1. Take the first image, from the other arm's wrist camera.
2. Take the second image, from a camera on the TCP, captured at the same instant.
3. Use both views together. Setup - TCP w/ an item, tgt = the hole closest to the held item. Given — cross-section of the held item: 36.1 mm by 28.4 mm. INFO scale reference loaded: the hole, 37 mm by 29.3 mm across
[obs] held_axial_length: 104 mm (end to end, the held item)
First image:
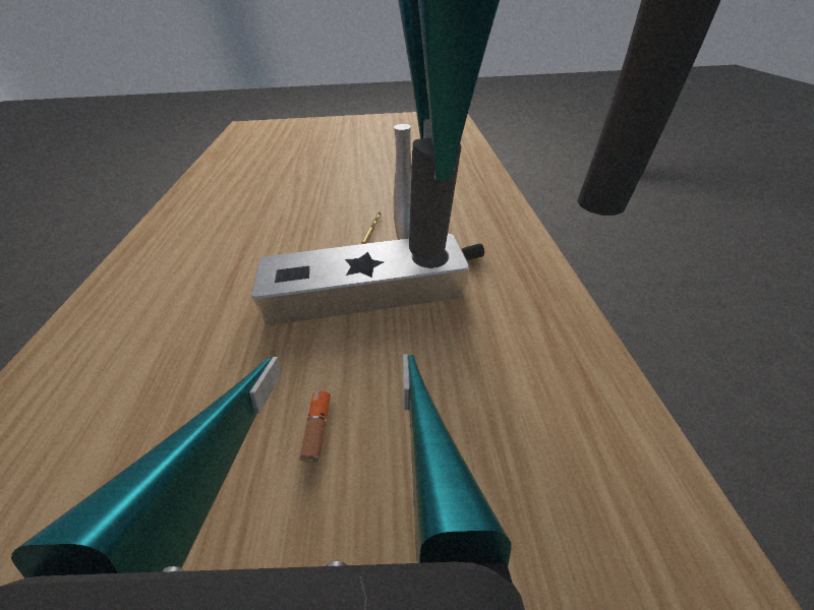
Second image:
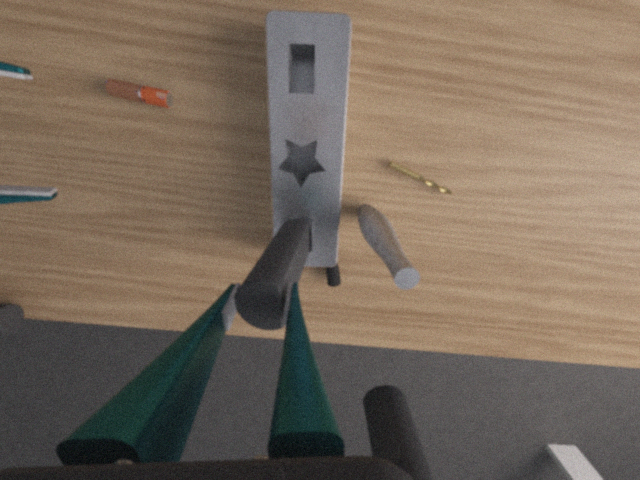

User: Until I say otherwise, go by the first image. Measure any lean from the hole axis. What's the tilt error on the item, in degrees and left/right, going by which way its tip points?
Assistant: 3° left

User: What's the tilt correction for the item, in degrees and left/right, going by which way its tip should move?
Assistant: 3° right

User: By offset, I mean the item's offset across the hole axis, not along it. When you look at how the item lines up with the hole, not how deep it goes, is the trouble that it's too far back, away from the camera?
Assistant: No

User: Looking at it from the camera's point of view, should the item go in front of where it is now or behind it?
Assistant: behind

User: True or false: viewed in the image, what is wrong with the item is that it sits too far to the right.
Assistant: False

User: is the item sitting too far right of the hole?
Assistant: no

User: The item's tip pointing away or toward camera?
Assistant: away

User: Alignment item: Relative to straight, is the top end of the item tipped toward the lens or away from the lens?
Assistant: The top end is tipped 7° toward the lens.
